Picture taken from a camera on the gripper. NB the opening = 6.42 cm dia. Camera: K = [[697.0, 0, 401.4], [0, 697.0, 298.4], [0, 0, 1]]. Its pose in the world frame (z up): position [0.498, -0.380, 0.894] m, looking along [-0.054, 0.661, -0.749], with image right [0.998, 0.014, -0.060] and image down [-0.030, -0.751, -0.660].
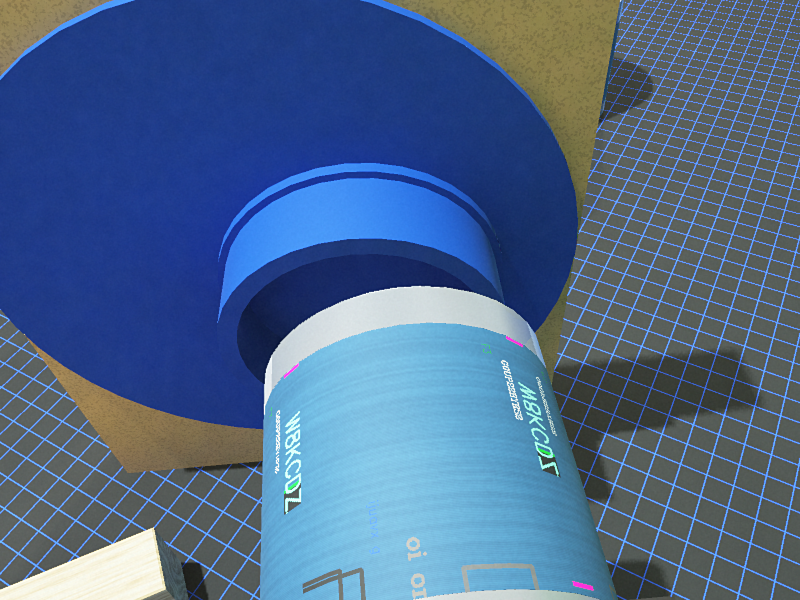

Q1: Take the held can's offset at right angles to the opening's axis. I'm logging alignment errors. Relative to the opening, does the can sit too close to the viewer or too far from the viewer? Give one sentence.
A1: It sits too close to the viewer.
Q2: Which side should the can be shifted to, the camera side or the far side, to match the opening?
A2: The far side, 15.4 mm.
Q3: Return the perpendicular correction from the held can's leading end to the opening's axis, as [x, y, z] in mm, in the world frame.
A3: [-9.4, -0.8, -15.0]
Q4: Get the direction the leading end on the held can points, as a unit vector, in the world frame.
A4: [-0.13, 0.99, 0.00]
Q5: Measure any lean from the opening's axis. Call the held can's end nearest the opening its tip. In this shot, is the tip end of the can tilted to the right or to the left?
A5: It's tilted to the left.
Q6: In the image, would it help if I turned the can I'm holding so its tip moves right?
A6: Yes
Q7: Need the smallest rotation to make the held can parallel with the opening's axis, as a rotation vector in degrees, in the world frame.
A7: [0, 0, -3]
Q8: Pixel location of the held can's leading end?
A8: [403, 373]
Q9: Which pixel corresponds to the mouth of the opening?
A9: [364, 343]
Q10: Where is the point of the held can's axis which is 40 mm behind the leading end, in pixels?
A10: [428, 551]
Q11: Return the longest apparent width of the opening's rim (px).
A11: 252 px
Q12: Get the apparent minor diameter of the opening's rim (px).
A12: 156 px
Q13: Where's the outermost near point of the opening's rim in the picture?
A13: [356, 254]
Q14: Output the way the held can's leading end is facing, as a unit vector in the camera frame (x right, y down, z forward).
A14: [-0.11, -0.74, 0.66]
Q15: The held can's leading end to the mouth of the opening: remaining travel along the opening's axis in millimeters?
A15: 21.1 mm
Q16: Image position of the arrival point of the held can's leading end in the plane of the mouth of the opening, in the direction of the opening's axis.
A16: [397, 301]
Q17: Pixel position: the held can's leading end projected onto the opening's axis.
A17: [367, 413]
